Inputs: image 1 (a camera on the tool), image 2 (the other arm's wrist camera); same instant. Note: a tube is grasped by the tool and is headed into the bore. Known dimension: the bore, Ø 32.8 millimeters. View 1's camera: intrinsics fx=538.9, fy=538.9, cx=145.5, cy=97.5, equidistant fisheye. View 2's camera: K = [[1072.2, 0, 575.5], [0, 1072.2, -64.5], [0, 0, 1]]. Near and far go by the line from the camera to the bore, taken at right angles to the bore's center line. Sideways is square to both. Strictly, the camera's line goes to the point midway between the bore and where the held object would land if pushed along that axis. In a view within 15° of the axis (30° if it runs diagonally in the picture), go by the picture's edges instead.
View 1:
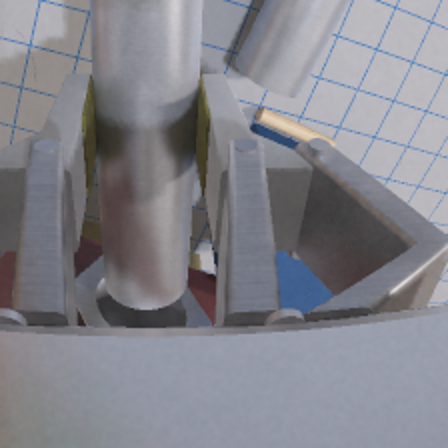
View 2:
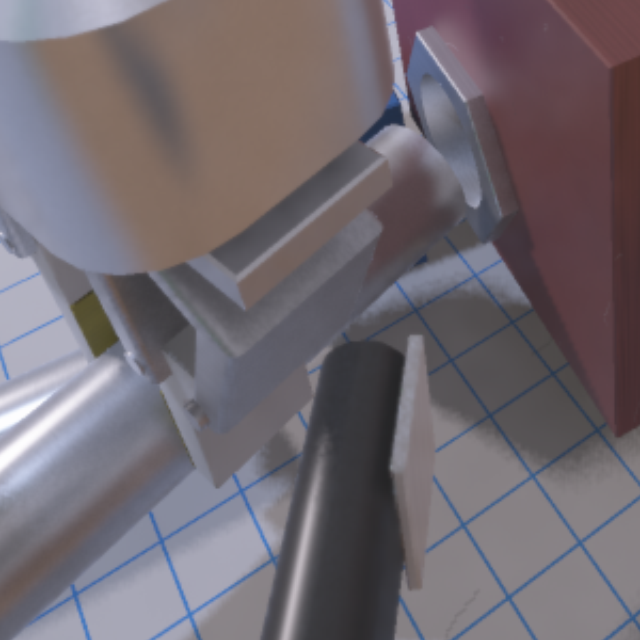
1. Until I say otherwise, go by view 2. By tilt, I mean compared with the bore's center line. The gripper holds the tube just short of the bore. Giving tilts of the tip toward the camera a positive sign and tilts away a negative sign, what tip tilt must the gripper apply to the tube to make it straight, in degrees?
+15°
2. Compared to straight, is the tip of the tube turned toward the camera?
No
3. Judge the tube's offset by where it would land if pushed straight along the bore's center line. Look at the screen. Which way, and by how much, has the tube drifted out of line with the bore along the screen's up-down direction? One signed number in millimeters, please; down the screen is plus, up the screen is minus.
+4.8 mm
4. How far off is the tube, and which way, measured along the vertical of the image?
4.8 mm toward the bottom
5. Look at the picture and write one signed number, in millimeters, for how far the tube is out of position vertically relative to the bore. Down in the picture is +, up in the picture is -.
+4.8 mm
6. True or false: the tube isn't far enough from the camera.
False
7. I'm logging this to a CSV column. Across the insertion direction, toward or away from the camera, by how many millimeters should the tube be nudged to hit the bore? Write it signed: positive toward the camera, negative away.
2.1
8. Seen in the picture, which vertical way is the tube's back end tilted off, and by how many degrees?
Down, 16°
